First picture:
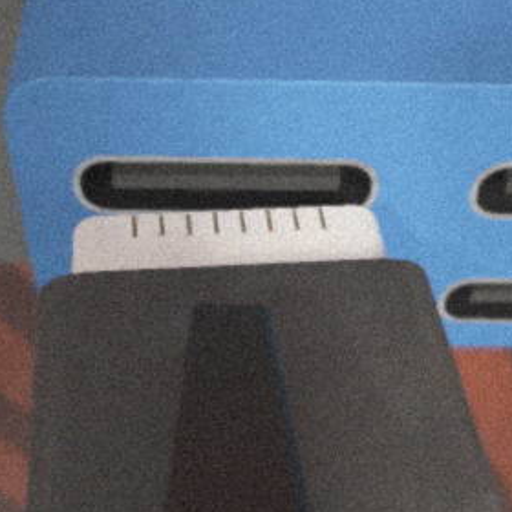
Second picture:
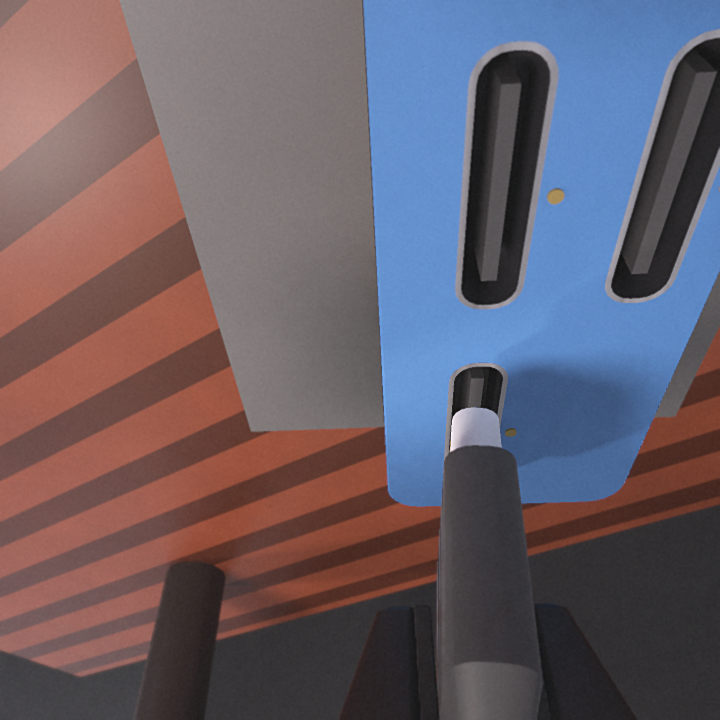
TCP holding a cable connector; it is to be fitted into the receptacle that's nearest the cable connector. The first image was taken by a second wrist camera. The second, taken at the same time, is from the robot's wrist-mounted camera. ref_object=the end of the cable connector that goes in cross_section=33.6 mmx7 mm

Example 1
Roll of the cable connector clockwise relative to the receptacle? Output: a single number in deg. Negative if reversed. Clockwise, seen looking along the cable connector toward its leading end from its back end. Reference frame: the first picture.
0.3
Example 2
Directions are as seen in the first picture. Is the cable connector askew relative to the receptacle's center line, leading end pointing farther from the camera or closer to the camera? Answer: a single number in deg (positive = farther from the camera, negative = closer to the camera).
5.1
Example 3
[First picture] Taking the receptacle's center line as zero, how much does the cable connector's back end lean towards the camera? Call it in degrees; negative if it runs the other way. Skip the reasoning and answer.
5.1
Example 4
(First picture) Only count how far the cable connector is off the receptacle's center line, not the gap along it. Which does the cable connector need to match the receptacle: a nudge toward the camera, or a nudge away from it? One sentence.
It needs a nudge away from the camera.
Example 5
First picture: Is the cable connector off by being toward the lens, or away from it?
Toward the lens, 2 mm.
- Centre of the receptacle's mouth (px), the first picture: (226, 187)
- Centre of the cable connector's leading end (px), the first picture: (226, 233)
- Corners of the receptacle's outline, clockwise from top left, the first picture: (77, 160), (375, 164), (366, 212), (83, 209)
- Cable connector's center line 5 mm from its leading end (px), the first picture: (230, 264)
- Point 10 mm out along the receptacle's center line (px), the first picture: (227, 249)
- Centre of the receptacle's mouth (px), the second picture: (472, 432)
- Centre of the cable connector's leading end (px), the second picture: (469, 477)
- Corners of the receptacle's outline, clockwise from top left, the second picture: (454, 367), (505, 365), (486, 485), (446, 486)
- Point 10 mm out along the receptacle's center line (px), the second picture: (479, 481)
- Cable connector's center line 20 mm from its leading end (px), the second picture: (474, 589)
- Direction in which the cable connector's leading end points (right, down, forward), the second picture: [0.10, -0.66, 0.75]
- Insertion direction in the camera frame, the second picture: [0.00, -0.72, 0.70]
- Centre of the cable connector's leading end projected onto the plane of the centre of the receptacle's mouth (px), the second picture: (463, 433)
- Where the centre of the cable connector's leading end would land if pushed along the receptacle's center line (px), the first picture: (226, 177)
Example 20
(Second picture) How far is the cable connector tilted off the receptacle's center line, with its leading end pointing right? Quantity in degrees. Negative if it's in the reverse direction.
4.4
